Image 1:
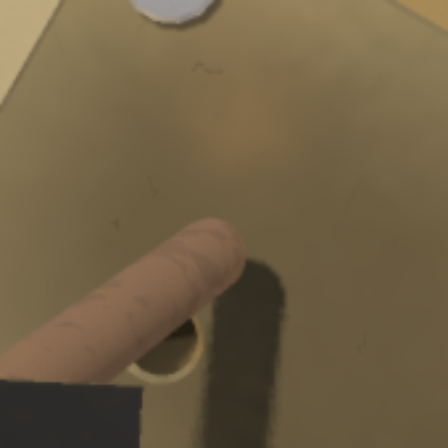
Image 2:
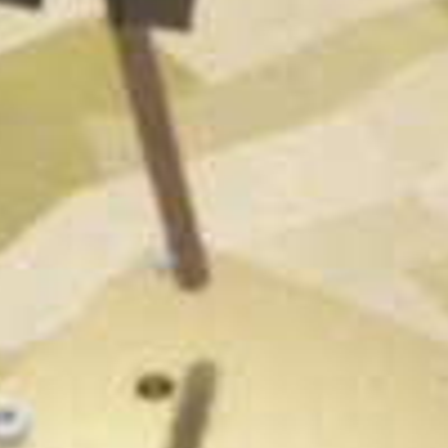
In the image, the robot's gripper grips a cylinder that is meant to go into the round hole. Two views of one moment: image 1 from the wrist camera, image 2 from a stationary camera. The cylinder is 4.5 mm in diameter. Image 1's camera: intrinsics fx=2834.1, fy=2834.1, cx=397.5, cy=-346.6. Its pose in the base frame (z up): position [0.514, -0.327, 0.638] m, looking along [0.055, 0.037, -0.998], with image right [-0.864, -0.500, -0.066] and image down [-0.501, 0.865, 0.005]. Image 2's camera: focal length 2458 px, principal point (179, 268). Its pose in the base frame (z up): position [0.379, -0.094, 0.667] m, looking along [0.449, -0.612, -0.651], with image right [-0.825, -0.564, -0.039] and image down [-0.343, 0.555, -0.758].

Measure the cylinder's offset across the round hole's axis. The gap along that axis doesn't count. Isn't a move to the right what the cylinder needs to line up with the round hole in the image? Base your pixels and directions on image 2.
No
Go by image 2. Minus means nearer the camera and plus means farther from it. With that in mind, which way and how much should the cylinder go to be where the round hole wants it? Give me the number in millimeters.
-7.4 mm
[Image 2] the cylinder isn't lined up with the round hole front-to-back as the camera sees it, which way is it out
back, away from the camera
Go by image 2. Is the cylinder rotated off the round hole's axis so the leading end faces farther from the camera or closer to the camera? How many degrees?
Closer, 1°
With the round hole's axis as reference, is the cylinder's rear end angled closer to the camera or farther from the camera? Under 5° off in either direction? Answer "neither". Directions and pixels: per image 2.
neither
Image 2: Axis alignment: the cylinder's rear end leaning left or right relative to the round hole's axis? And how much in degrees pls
Left, 9°
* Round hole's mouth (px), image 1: (159, 340)
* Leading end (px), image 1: (212, 253)
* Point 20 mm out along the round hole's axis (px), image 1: (108, 424)
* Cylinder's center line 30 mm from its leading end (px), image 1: (45, 376)
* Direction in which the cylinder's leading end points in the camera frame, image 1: [0.22, 0.00, 0.98]
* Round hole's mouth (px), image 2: (154, 386)
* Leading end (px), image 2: (194, 283)
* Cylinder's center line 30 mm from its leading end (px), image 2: (146, 92)
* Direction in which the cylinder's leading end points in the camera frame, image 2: [0.19, 0.75, 0.63]
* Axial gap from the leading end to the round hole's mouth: 0.0104 m
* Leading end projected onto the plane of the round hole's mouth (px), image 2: (197, 344)
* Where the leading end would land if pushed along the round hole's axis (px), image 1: (233, 218)
